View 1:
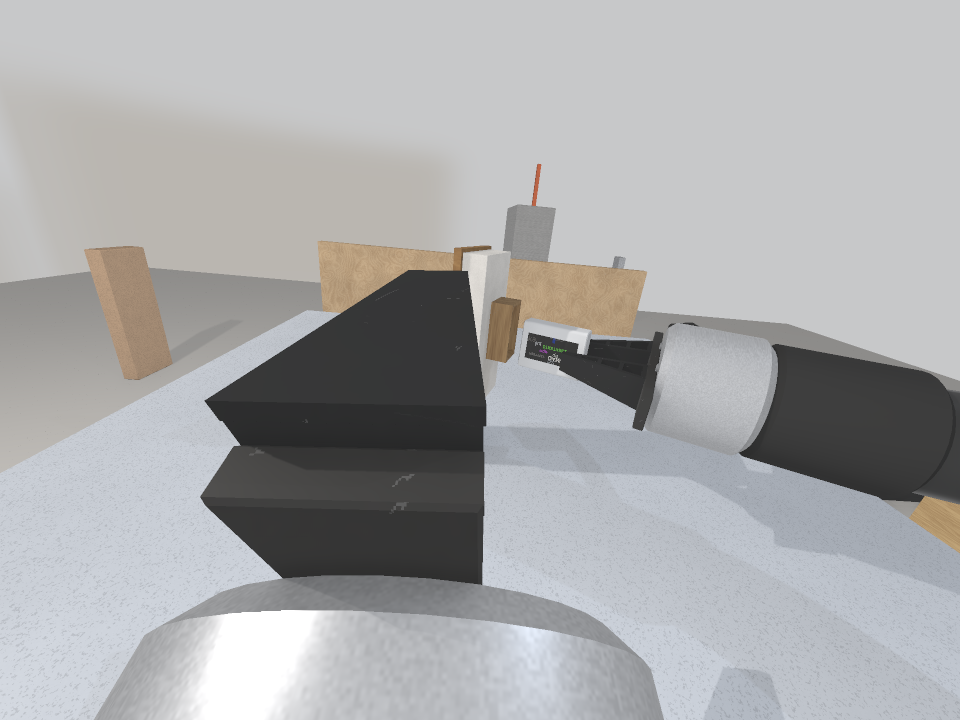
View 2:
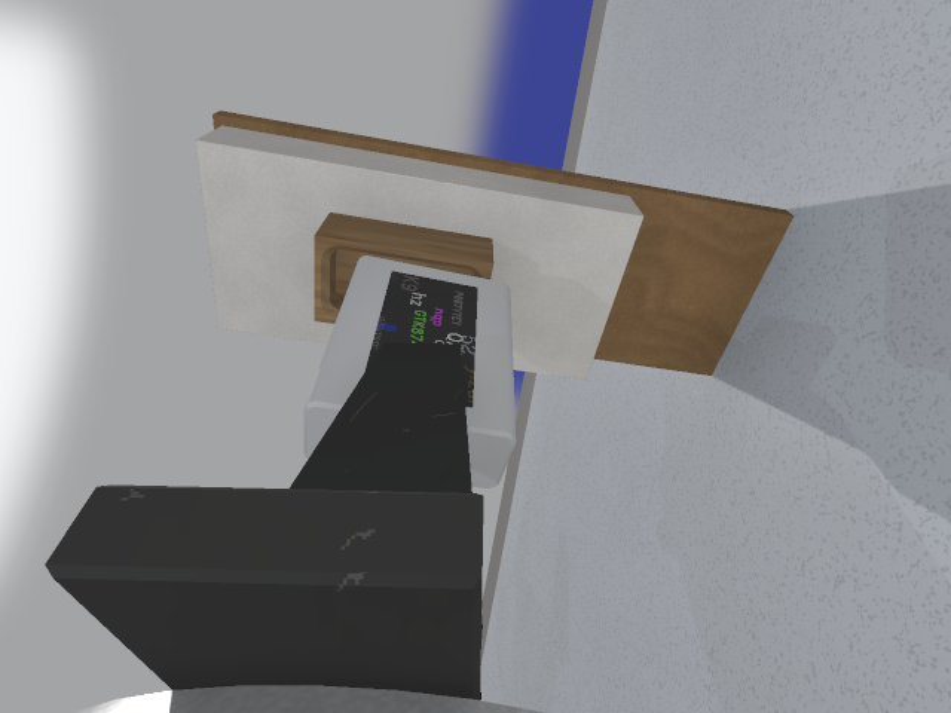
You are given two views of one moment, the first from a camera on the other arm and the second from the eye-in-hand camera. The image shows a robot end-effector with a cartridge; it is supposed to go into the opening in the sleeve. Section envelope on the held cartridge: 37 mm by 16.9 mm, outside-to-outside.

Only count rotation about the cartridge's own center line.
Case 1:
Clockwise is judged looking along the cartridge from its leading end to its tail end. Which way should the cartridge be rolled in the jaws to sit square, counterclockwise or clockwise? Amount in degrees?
12 deg clockwise
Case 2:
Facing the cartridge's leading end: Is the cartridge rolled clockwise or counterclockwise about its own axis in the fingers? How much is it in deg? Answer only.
12 deg counterclockwise
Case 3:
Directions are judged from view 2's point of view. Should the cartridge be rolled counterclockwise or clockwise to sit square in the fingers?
counterclockwise
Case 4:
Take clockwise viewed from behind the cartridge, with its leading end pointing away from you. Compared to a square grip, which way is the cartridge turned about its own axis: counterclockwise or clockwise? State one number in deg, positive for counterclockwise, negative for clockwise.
-12
